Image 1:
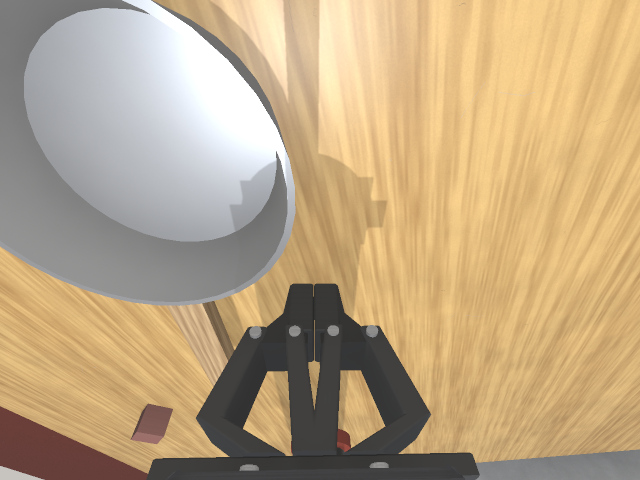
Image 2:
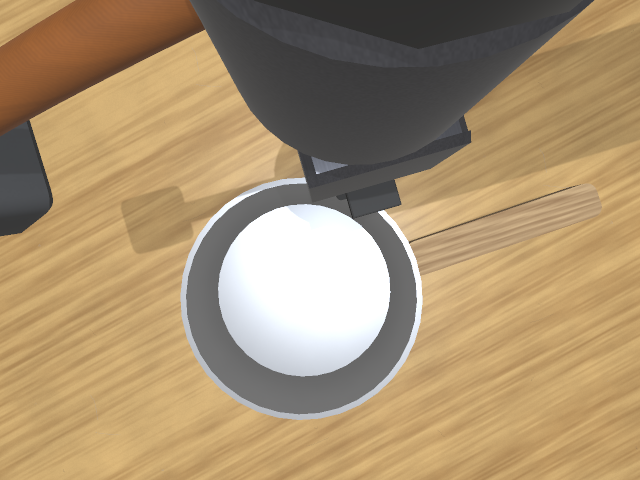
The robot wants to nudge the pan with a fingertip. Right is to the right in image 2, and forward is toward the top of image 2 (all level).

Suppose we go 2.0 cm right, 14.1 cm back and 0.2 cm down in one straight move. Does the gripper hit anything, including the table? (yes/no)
no
